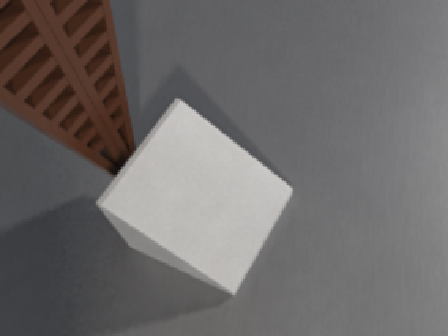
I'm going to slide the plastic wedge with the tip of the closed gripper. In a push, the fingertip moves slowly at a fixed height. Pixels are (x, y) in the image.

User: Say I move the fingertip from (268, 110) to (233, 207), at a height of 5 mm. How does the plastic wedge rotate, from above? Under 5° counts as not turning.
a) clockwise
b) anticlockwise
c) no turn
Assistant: a
